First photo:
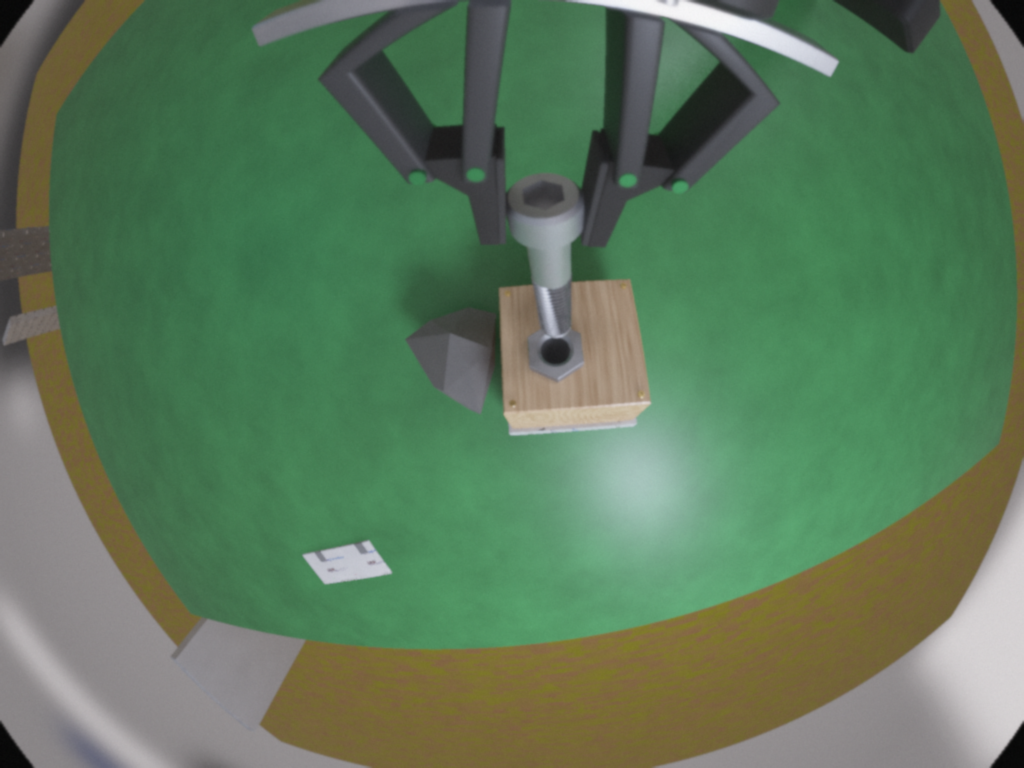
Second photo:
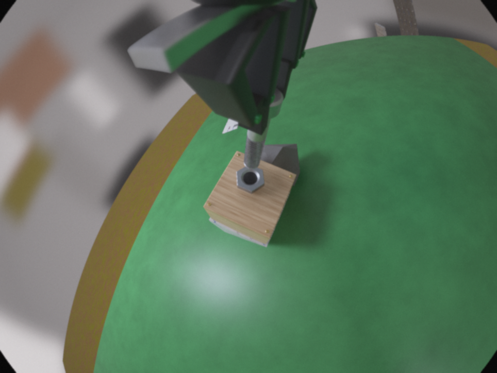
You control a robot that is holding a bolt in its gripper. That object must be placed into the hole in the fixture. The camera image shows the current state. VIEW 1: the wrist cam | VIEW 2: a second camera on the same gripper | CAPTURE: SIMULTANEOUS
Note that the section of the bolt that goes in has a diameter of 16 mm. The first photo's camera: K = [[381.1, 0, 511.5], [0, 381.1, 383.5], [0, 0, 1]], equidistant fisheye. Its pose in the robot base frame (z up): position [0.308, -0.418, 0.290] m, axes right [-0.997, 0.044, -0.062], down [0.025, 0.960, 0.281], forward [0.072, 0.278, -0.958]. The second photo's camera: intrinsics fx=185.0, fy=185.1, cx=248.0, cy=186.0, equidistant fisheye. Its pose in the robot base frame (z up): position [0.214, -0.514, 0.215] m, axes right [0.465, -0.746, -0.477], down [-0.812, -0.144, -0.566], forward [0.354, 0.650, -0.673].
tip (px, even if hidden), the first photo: (555, 324)
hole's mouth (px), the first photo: (555, 349)
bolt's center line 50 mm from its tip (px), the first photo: (550, 261)
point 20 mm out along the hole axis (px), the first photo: (555, 335)
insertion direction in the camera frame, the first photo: [0.10, 0.27, 0.96]
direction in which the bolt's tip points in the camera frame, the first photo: [0.14, 0.34, 0.93]
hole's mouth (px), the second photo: (250, 177)
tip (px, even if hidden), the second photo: (251, 162)
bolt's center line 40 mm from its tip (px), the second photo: (256, 136)
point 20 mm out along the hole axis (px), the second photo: (250, 168)
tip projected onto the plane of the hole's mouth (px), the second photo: (251, 177)
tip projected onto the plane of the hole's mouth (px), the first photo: (555, 347)
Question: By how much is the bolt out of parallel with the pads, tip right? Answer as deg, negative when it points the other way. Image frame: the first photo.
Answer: 8
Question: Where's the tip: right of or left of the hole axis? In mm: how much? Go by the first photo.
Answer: 0.0 mm
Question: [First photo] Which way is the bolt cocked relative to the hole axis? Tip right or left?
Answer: right
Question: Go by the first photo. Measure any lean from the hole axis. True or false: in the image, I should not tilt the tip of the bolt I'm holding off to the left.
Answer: False
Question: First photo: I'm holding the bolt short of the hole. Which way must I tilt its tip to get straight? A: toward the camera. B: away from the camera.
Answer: B
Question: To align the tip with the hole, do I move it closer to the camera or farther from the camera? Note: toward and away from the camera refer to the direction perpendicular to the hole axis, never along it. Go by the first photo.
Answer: closer
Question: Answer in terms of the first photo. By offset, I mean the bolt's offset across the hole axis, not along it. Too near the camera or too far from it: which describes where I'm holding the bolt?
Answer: Too far from it.
